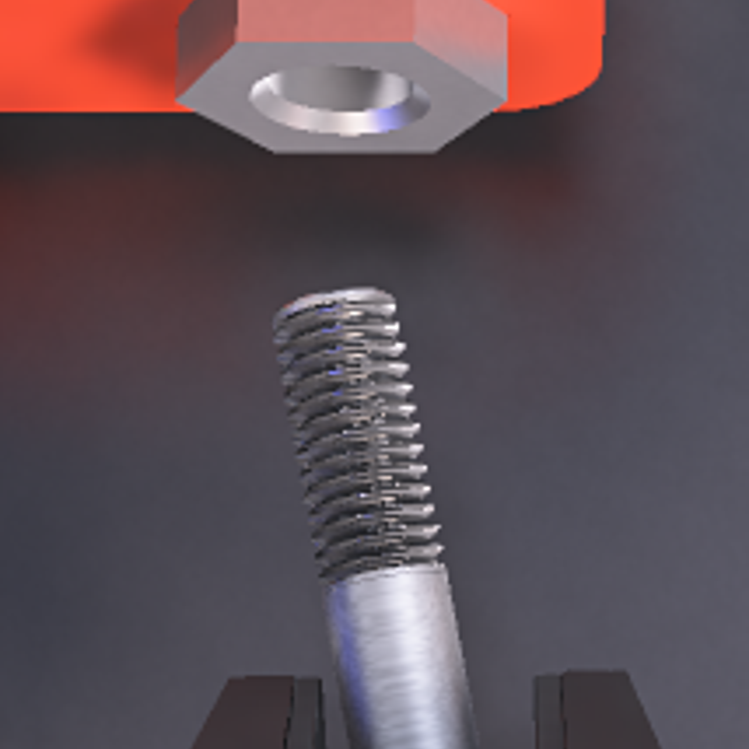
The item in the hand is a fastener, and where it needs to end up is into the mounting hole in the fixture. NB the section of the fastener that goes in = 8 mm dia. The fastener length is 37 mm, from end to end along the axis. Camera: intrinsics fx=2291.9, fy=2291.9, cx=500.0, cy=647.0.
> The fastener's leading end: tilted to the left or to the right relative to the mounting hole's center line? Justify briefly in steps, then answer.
Leading end at x=331, y=307
20 mm back along its center line: x=391, y=623
If it were straight, that would be at x=324, y=628
The difference has a component of 67.0 px to the right
At about 16.54 px/mm, that's 67.0 / 16.54 = 4.1 mm
Its back end leans asin(4.1 / 20) = 12° that way, so its leading end points to the left
Answer: left
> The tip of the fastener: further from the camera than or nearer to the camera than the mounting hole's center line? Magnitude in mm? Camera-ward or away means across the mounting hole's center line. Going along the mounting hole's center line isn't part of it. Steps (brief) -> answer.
Leading end at x=331, y=307, mounting hole at x=340, y=101
Gap along the axis ≈ 13.9 mm
Pushed straight in, it lands at x=337, y=91
Its miss has a component of 9.2 px nearer to the camera
Scale that way ≈ 6.06 px/mm
Offset = 9.2 / 6.06 = 1.5 mm
Answer: nearer, 1.5 mm
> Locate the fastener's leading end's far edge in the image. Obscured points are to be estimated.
x=331, y=324
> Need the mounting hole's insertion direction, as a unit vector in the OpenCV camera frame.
[0.01, -0.99, 0.15]
